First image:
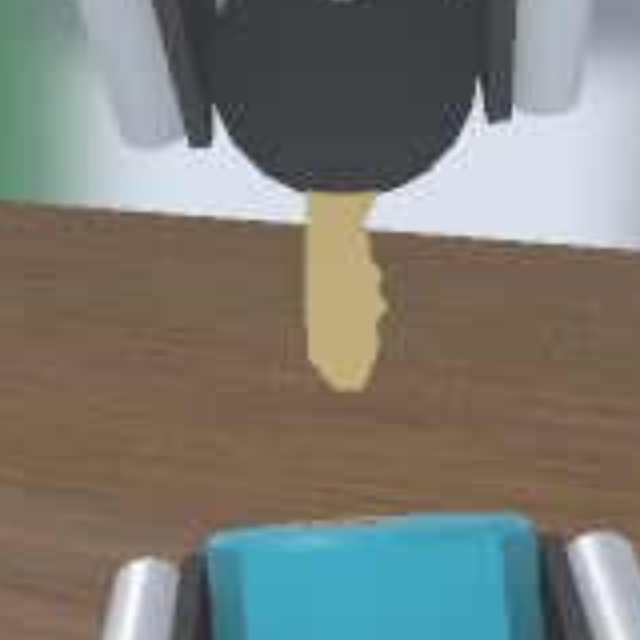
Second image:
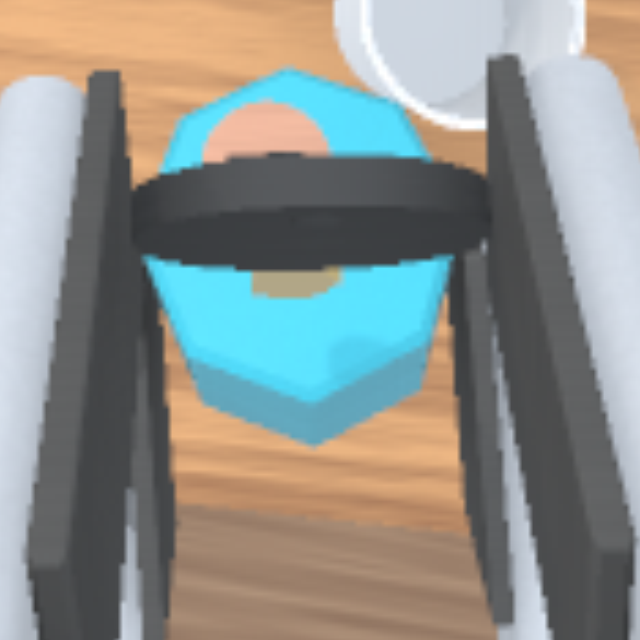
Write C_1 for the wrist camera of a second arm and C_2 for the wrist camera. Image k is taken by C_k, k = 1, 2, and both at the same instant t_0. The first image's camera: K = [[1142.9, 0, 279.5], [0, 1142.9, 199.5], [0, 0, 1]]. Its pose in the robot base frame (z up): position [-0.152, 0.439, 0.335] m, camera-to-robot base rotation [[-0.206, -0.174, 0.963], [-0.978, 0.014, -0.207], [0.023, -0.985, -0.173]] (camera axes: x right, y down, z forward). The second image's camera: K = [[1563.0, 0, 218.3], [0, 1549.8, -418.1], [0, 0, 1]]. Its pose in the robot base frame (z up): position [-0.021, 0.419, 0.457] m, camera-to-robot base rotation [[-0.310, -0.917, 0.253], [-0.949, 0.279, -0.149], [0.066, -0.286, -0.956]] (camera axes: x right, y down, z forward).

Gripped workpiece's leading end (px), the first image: (349, 388)
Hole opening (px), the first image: (341, 522)
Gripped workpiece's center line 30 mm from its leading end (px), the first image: (344, 92)
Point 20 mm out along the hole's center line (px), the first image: (328, 342)
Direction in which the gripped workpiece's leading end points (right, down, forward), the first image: [0.01, 0.99, -0.11]
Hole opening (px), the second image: (266, 165)
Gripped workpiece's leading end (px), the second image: (293, 284)
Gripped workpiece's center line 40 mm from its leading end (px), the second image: (315, 199)
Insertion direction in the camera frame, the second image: [0.06, 0.63, 0.78]
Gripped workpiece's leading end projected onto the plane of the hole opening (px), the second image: (297, 321)
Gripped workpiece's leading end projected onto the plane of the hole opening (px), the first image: (360, 530)
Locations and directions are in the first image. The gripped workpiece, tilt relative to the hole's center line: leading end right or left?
Left
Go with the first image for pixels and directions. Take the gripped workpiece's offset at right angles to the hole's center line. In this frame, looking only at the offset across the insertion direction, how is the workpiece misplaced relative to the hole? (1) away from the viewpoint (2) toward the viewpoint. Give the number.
2
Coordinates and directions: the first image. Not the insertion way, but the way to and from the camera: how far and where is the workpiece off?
16 mm too close to the camera
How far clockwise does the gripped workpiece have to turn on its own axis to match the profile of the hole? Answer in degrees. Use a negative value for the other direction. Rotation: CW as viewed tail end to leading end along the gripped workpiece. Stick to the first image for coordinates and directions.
-2
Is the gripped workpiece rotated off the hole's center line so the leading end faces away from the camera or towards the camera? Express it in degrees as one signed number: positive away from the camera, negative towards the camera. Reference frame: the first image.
+7
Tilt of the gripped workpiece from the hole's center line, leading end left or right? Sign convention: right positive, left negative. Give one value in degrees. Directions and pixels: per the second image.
-3
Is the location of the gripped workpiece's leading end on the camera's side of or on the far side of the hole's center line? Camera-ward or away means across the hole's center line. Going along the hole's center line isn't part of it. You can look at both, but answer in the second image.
Camera's side
